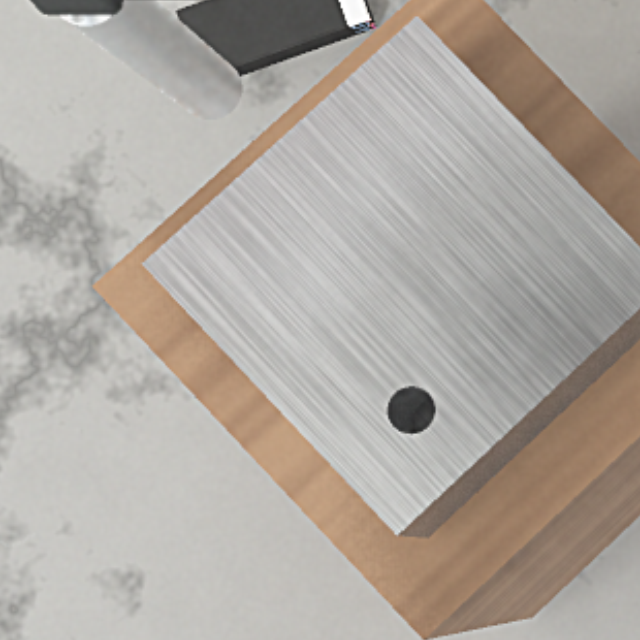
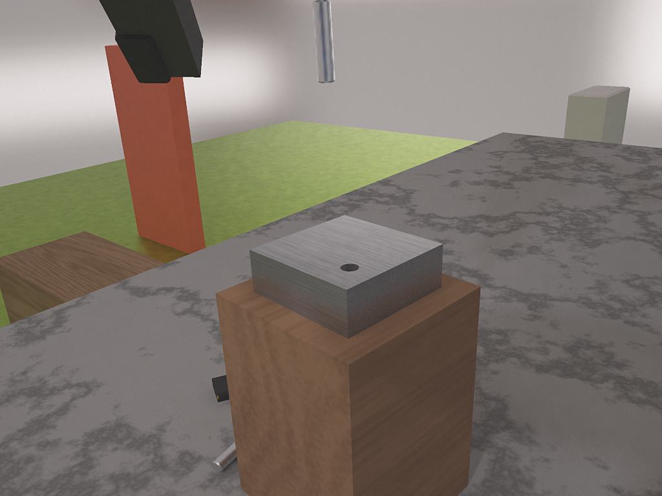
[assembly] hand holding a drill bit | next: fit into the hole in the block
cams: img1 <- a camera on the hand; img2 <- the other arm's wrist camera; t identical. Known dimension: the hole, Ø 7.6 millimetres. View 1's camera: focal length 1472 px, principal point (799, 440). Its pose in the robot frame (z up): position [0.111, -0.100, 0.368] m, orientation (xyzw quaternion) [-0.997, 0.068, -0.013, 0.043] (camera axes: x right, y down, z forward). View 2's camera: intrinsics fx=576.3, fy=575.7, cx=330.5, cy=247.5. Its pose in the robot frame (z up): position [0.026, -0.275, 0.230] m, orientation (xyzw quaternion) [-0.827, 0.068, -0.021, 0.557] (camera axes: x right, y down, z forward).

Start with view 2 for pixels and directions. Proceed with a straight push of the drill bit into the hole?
Not yet. Move the drill bit 6.4 mm right and 28.9 mm closer to the camera. Then slide it straight in.
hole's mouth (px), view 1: (411, 410)
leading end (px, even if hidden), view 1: (213, 91)
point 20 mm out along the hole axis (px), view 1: (377, 395)
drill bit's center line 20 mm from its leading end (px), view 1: (133, 26)
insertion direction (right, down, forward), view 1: [-0.02, 0.09, 1.00]
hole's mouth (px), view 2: (349, 267)
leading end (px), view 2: (326, 82)
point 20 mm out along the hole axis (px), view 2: (348, 220)
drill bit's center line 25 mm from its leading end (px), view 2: (322, 14)
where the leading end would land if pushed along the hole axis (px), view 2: (333, 241)
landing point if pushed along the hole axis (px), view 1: (375, 229)
